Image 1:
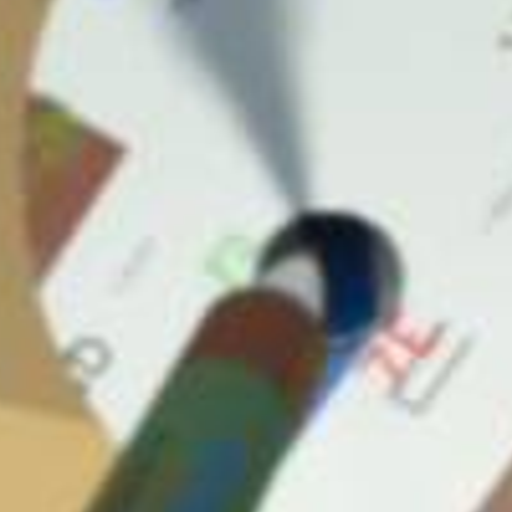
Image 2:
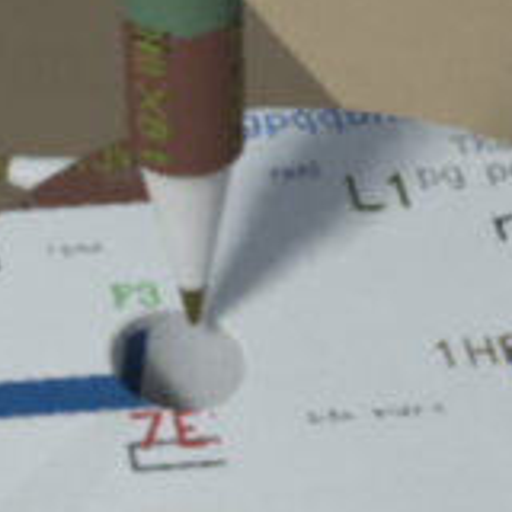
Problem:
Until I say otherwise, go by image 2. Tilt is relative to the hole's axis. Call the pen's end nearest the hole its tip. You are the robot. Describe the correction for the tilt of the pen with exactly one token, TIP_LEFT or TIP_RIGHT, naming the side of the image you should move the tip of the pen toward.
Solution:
TIP_LEFT
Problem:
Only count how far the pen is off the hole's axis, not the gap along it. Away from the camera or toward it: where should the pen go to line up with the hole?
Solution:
Toward it
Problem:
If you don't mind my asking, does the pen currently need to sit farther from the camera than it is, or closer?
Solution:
closer
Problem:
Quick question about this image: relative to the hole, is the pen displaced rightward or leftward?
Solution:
It's displaced rightward.
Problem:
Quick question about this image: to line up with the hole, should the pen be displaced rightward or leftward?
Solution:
It should be displaced leftward.
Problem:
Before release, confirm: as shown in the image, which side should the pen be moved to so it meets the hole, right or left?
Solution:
Left
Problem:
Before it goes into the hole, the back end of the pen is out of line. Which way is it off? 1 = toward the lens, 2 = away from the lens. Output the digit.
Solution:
2
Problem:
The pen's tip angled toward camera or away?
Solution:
toward
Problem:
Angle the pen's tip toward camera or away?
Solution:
away
